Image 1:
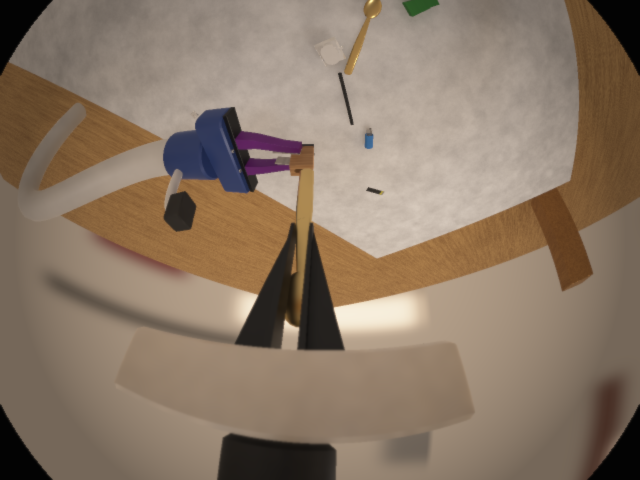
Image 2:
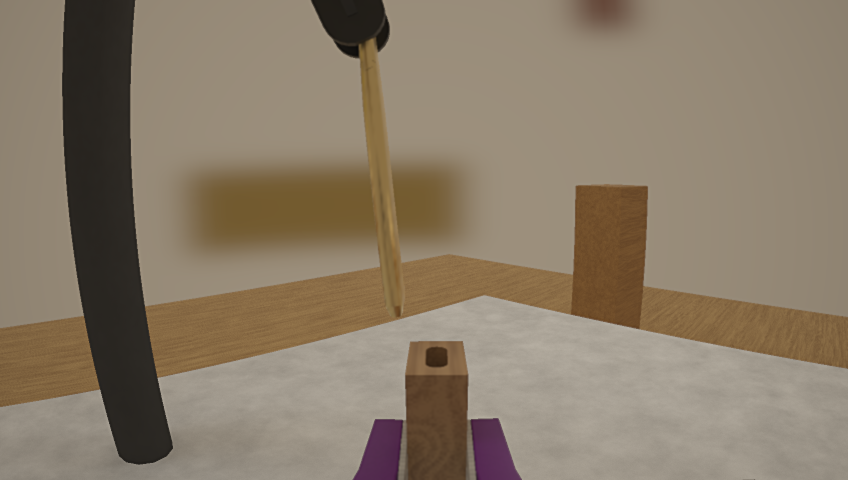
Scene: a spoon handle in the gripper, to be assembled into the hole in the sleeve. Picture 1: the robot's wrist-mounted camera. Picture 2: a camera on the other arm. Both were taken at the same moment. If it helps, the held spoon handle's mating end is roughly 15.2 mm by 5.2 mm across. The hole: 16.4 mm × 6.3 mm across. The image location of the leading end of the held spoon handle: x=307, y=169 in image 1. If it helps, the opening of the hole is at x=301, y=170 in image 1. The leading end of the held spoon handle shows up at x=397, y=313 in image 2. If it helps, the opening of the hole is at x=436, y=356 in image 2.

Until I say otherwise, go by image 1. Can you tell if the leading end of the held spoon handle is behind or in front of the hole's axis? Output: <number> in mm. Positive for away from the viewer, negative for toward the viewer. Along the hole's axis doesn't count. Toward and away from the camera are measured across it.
-12.3
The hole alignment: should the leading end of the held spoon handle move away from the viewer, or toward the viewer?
Away
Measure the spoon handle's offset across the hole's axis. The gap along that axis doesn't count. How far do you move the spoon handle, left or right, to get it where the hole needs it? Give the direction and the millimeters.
5.9 mm left
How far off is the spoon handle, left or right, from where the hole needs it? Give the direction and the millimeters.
5.9 mm right
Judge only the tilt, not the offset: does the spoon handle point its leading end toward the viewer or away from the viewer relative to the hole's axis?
Away
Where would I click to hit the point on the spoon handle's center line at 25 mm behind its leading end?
x=305, y=185
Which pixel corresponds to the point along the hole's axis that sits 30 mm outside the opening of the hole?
x=299, y=190
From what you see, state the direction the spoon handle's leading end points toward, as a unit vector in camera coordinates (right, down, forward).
[0.00, -0.82, 0.57]
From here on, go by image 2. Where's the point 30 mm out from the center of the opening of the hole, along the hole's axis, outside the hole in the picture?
x=435, y=251
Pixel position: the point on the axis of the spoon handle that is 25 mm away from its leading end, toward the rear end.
x=387, y=228
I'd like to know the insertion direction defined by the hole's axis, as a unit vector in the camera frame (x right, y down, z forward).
[0.01, 0.99, 0.11]
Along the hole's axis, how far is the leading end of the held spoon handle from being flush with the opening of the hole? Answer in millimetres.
10.8 mm
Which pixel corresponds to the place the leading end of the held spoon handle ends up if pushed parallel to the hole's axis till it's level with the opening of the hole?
x=398, y=347
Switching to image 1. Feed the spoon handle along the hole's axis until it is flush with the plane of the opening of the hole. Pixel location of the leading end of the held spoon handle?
x=307, y=163
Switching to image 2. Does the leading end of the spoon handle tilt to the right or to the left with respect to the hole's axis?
Right
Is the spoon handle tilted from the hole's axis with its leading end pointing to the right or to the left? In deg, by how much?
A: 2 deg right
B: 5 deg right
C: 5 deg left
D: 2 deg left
B
